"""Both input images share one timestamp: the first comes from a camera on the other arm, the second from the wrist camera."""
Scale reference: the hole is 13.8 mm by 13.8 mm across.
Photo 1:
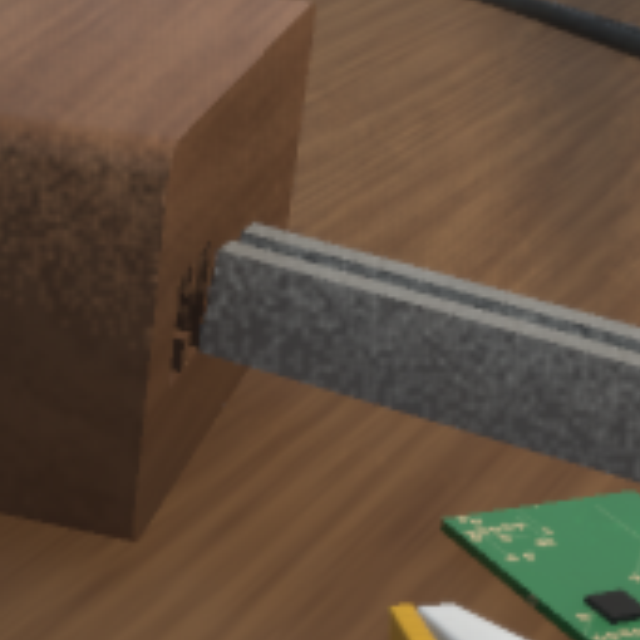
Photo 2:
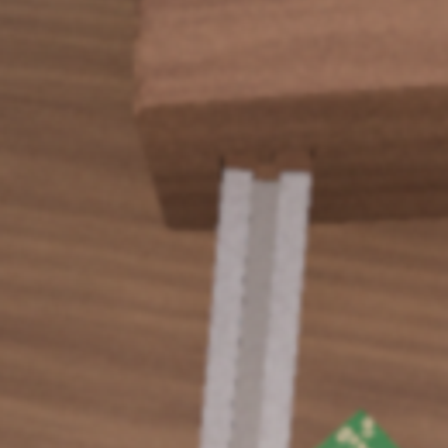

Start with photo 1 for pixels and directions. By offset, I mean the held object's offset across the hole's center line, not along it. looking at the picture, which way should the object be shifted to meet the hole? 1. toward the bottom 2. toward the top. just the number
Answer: 1
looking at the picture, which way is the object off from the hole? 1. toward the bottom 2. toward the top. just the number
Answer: 2
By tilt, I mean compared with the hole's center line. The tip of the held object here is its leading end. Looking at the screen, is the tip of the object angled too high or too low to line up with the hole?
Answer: Too high
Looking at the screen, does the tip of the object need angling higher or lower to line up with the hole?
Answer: Lower
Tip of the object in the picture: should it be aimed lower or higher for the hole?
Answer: lower
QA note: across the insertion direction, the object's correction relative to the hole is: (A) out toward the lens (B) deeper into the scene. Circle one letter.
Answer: B
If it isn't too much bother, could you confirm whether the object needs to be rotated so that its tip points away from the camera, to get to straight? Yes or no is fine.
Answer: No
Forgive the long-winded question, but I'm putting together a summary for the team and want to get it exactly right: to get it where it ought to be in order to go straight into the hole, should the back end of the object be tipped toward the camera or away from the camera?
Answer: Away
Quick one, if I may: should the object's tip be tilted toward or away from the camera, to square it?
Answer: Toward
